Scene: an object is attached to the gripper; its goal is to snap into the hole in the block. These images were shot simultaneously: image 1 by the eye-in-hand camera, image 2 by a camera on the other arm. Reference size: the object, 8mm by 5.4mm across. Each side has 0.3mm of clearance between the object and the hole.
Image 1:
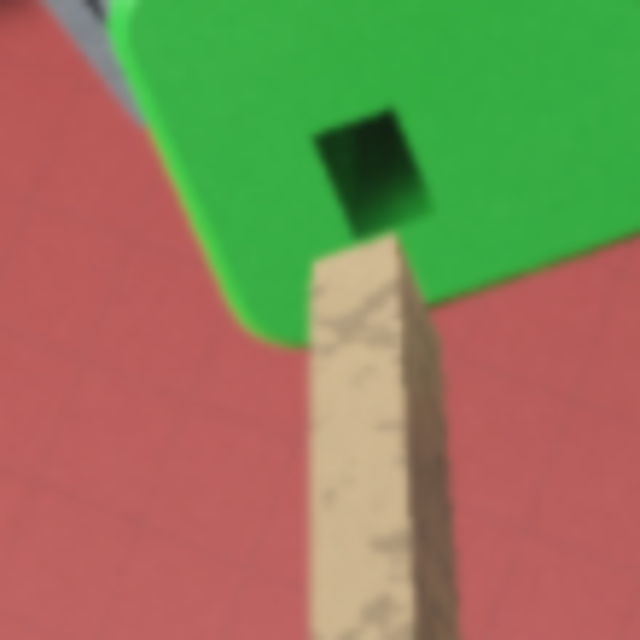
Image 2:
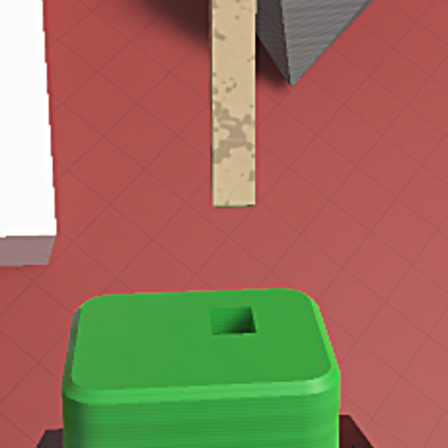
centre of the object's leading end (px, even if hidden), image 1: (377, 298)
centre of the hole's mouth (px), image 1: (374, 174)
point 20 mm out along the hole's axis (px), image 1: (378, 317)
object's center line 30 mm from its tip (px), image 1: (386, 563)
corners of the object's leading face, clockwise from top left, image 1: (324, 263), (390, 240), (430, 332), (364, 355)
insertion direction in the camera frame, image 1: [-0.09, -0.39, 0.92]
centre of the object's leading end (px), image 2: (232, 199)
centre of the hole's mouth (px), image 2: (232, 320)
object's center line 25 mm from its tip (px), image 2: (231, 14)
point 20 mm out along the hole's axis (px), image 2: (232, 181)
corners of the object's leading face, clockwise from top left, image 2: (214, 191), (246, 191), (250, 207), (217, 208)
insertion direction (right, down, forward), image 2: [-0.01, 0.97, 0.24]
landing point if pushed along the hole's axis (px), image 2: (232, 320)
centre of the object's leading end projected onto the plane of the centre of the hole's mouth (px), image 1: (374, 174)

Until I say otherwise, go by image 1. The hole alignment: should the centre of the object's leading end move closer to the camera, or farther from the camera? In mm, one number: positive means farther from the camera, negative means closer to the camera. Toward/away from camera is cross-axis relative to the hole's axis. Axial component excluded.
0.0

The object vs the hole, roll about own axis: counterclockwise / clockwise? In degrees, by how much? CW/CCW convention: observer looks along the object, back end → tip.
0°

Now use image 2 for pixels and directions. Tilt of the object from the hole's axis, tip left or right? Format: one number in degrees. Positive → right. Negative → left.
0
